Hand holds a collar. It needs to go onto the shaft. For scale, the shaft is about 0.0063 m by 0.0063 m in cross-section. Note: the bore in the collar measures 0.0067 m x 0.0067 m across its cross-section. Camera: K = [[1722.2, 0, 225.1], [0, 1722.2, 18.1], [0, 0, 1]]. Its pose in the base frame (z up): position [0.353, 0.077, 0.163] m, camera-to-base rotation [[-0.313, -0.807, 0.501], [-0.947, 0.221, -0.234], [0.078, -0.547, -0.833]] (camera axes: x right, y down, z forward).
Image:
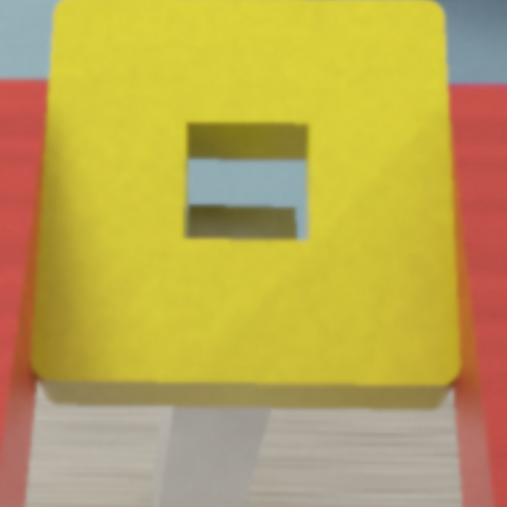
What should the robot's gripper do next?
Tilt the collar's rear end 3° to the right and 8° away from the viewer, pivoting on its lower end. Shift the collar 1.3 mm toward the viewer. Then push it straight on.
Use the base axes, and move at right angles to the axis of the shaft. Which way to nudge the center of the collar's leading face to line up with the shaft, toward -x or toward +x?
-x
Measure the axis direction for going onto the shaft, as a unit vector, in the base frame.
[0.00, 0.00, -1.00]
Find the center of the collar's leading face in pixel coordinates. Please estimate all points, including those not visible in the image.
(246, 215)
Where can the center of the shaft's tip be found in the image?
(243, 254)
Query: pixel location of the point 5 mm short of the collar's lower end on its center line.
(247, 184)
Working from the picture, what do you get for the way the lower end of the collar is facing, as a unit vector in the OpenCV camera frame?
[0.01, 0.44, 0.90]
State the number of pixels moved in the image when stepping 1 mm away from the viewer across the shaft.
15.9
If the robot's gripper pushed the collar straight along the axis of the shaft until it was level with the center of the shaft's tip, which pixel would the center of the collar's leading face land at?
(243, 233)
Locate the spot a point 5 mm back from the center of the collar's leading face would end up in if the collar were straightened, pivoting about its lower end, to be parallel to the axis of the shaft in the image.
(254, 173)
